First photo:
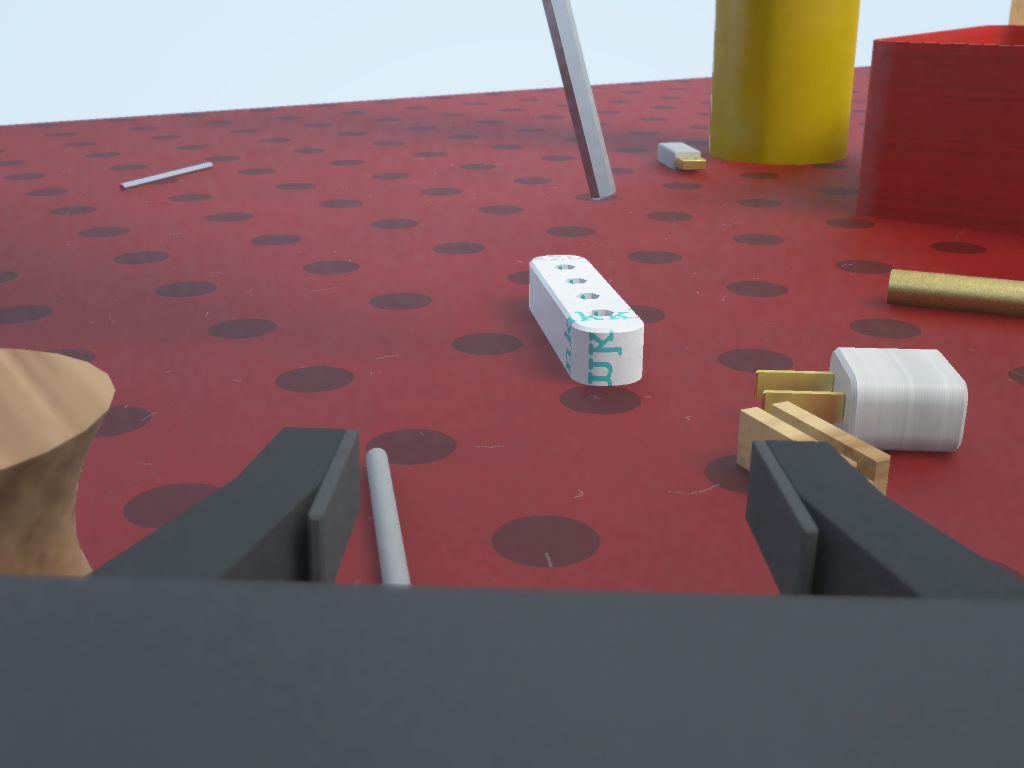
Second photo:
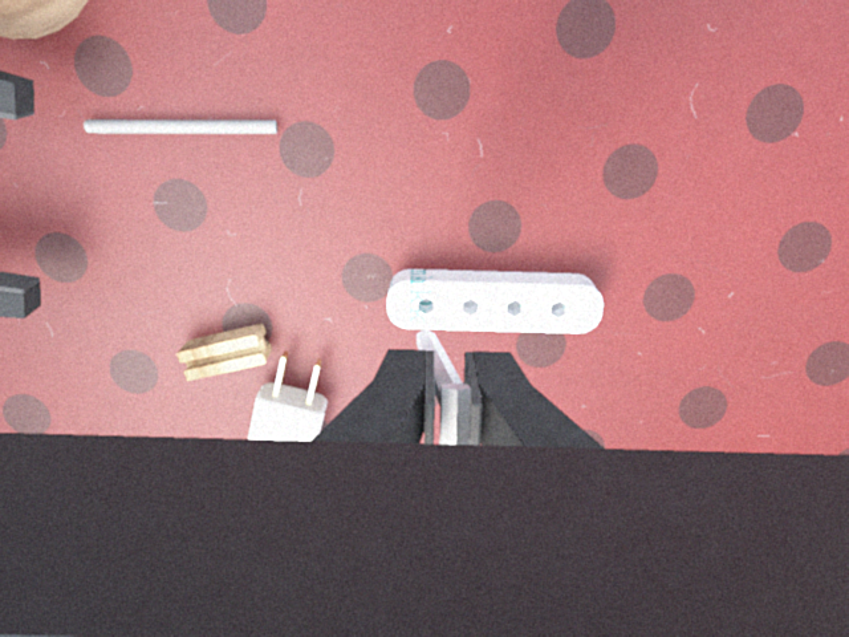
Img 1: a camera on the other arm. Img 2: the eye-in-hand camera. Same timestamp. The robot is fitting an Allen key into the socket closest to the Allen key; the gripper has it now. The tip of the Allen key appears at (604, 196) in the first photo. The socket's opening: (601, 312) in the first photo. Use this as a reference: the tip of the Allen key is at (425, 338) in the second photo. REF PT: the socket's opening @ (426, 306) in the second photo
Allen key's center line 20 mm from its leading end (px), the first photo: (583, 113)
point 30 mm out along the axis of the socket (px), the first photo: (604, 191)
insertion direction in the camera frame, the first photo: [0.00, 0.94, 0.34]
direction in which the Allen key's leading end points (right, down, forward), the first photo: [0.26, 0.92, 0.30]
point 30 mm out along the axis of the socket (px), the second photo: (425, 340)
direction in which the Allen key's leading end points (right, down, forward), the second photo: [-0.07, -0.12, 0.99]
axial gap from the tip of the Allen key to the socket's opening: 28.9 mm
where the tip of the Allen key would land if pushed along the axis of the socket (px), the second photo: (426, 306)
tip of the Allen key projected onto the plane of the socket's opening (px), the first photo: (601, 312)

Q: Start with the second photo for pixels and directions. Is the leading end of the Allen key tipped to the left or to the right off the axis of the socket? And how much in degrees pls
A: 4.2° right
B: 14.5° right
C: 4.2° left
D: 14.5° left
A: C

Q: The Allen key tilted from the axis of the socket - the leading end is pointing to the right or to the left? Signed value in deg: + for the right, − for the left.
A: -4.2

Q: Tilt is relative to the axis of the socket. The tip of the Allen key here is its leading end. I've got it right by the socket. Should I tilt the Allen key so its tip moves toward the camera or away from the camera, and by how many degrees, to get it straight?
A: Tip toward the camera, 14.6°

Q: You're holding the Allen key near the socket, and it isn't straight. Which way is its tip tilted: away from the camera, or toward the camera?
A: away

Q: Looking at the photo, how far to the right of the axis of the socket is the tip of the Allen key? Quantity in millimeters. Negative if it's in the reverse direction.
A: 0.0

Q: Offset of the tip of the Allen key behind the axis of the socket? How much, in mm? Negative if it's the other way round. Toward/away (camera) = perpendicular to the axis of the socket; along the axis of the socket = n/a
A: 0.0

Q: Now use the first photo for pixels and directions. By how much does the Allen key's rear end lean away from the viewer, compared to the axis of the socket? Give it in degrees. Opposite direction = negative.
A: 0.6
